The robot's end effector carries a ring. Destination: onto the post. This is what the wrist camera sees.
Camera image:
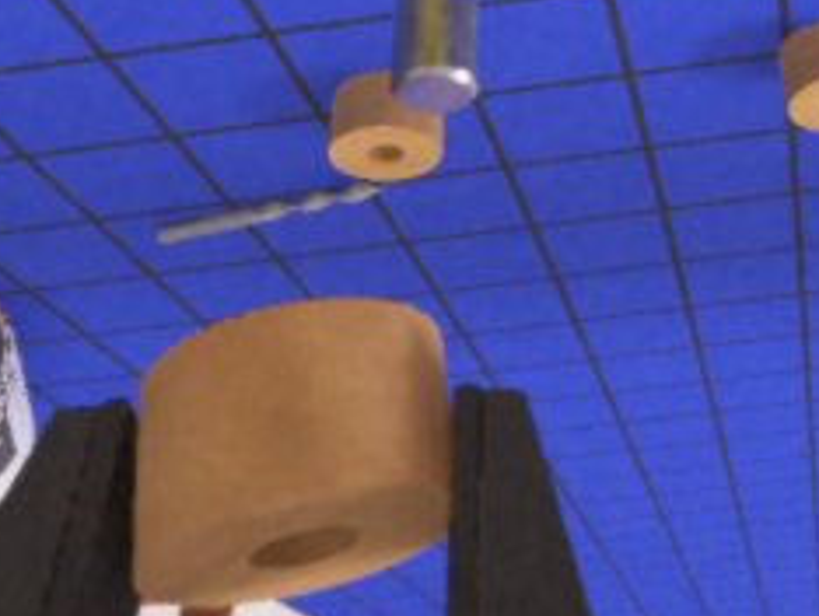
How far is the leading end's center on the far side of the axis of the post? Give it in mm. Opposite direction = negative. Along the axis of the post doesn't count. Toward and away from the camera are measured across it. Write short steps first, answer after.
Leading end at [294, 364], post at [433, 94]
Gap along the axis ≈ 14.9 mm
Pushed straight on, it lands at [316, 160]
Its miss has a component of 68.1 px to the far side
Scale that way ≈ 6.58 px/mm
Offset = 68.1 / 6.58 = 10.3 mm
So: 10.3
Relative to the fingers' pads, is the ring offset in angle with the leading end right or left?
Left
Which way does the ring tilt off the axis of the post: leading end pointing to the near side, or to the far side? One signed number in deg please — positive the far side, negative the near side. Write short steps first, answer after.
If it were straight, the ring would be seen about 72° from end-on
It's seen about 69° from end-on
Its back end leans 72 - 69 = 3° to the near side, so its leading end points to the far side
So: 3
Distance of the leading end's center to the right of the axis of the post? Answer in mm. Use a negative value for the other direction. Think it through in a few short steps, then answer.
Leading end at [294, 364], post at [433, 94]
Gap along the axis ≈ 14.9 mm
Pushed straight on, it lands at [316, 160]
Its miss has a component of 111.8 px left
Scale that way ≈ 13.51 px/mm
Offset = 111.8 / 13.51 = 8.3 mm
So: -8.3
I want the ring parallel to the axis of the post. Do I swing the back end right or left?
Left
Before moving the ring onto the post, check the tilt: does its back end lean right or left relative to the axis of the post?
Right
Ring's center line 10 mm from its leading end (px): [304, 527]
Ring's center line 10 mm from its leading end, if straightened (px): [276, 533]
